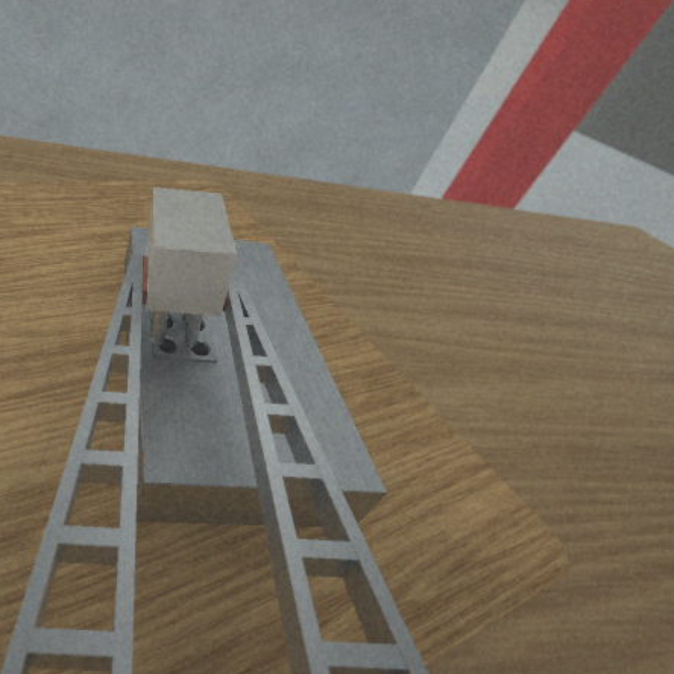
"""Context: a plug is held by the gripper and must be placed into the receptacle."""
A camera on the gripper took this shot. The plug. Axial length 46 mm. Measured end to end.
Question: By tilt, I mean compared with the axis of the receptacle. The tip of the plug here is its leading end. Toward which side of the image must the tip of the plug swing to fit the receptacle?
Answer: Left
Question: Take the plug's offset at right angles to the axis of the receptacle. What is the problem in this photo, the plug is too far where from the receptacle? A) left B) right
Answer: A
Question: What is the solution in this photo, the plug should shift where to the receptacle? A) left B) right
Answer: B
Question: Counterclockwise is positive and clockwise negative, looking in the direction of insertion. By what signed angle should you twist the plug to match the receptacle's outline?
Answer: +4°
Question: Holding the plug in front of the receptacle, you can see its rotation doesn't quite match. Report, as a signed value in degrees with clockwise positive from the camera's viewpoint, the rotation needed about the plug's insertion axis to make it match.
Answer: -4 degrees
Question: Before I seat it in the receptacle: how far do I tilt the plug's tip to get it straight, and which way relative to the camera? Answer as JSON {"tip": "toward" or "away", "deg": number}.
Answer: {"tip": "toward", "deg": 2}
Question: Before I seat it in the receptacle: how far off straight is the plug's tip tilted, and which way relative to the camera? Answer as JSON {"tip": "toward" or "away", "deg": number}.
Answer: {"tip": "away", "deg": 2}
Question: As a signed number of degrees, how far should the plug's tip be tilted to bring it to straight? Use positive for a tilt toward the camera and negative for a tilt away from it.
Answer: +2°
